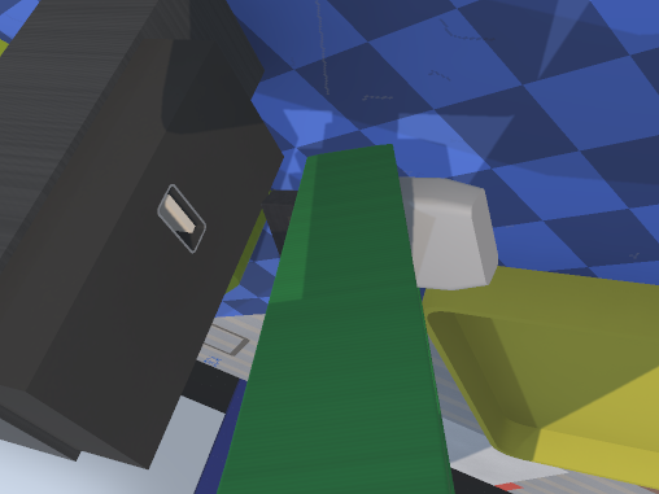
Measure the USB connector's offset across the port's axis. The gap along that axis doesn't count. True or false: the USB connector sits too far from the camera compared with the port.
True

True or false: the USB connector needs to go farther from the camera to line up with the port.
False

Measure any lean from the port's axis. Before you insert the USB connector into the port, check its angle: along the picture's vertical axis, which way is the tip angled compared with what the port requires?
Down

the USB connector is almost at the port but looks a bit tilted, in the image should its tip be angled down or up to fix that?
its tip should be angled up.

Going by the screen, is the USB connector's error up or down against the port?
The error is up on the screen.

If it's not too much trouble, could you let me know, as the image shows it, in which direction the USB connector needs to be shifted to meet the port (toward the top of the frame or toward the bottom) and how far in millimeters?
Toward the bottom of the frame, 1.1 mm

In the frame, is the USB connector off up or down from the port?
up

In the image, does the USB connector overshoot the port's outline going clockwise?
Yes.

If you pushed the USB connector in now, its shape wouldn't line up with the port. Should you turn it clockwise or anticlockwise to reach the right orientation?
Turn it anticlockwise.

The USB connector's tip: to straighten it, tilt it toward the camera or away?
Toward, by 5°.
